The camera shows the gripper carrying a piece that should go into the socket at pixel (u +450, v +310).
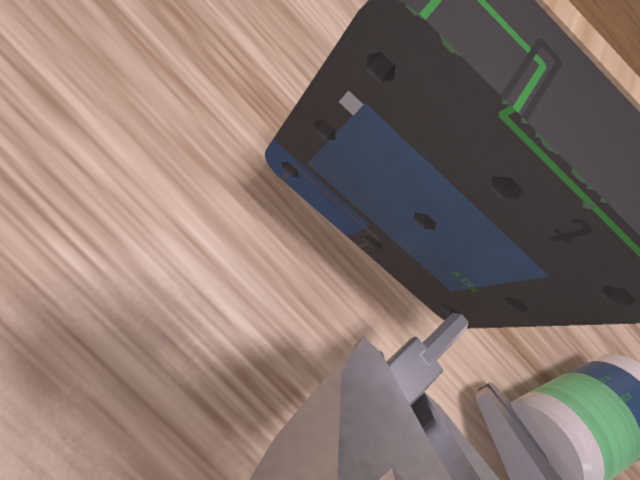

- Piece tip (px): (460, 320)
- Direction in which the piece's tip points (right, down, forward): [0.71, -0.46, 0.53]
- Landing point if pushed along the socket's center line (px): (471, 300)
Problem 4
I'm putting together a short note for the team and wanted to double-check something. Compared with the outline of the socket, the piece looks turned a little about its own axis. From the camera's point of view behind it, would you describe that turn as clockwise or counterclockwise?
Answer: Counterclockwise
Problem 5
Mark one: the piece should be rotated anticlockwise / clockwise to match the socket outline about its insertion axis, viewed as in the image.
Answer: clockwise
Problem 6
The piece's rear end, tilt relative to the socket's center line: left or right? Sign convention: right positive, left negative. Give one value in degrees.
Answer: -12
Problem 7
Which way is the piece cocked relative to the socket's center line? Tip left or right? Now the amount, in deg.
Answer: Right, 12 degrees
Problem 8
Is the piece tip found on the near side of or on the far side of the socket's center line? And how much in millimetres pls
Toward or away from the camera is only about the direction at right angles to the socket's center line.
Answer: Near side, 14.2 mm
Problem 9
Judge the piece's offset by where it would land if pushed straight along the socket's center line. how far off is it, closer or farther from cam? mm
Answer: closer, 14.2 mm
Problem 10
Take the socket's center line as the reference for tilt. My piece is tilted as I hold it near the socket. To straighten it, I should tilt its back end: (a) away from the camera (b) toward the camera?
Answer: a
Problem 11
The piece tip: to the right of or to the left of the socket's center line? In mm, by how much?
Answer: Right, 3.9 mm
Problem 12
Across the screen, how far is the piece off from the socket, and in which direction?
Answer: 3.9 mm to the right
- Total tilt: 20 degrees
